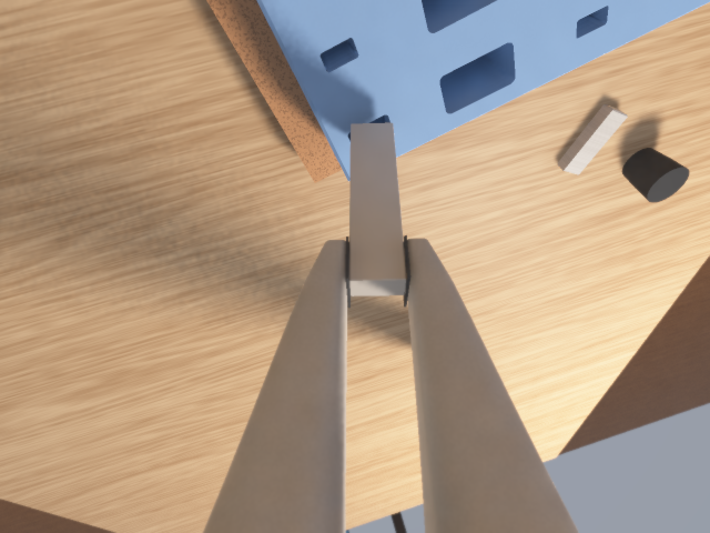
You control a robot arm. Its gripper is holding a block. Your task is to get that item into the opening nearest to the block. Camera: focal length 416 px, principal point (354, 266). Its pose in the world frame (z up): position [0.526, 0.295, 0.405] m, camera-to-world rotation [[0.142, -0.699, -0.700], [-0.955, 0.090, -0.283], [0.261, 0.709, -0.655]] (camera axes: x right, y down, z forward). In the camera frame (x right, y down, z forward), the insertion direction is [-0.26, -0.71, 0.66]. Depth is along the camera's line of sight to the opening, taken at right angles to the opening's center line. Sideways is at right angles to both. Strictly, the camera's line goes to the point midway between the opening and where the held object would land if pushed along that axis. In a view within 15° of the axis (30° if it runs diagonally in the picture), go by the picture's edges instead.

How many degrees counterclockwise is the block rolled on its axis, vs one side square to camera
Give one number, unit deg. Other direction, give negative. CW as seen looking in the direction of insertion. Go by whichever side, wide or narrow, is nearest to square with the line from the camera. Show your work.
Across its tip, its midline runs from (350, 133) to (392, 132)
Square to the camera, that would run from (350, 133) to (392, 131)
So it's rolled about 2° clockwise
=> -2
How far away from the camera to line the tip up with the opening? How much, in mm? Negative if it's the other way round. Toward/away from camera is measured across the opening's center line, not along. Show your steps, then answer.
Tip at (371, 132), opening at (371, 134)
Gap along the axis ≈ 4.7 mm
Pushed straight in, it lands at (368, 126)
Its miss has a component of 8.0 px closer to the camera
Scale that way ≈ 2.19 px/mm
Offset = 8.0 / 2.19 = 3.7 mm
=> 3.7
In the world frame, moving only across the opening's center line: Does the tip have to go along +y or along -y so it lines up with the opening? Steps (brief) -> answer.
Move right ≈ -0.5 mm, along [0.60, -0.80, 0.00]
Move farther from the camera ≈ 3.6 mm, along [-0.80, -0.60, 0.00]
y: -0.5 × -0.8 + 3.6 × -0.6 = -1.8 mm
=> -y
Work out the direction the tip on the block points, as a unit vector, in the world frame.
[0.16, -0.24, -0.96]
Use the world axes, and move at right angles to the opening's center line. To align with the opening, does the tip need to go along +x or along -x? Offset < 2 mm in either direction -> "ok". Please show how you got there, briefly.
Move right ≈ -0.5 mm, along [0.60, -0.80, 0.00]
Move farther from the camera ≈ 3.6 mm, along [-0.80, -0.60, 0.00]
x: -0.5 × 0.6 + 3.6 × -0.8 = -3.2 mm
=> -x
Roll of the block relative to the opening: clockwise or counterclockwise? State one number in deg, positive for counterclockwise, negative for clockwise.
-19
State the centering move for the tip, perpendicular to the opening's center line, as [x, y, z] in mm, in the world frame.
[-3.2, -1.7, 0.0]
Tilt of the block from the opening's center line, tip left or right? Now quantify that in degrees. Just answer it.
right, 17°
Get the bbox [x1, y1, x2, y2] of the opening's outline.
[346, 113, 394, 153]
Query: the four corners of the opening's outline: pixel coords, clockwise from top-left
(346, 134), (387, 113), (394, 134), (355, 153)
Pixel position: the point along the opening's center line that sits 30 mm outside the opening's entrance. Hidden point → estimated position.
(395, 177)
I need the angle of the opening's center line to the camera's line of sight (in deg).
34°
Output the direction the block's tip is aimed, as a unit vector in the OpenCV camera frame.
[0.00, -0.81, 0.58]
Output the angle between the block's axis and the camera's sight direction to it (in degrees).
37°
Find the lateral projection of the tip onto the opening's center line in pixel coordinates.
(374, 140)
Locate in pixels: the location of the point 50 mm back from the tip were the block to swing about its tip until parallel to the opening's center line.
(419, 214)
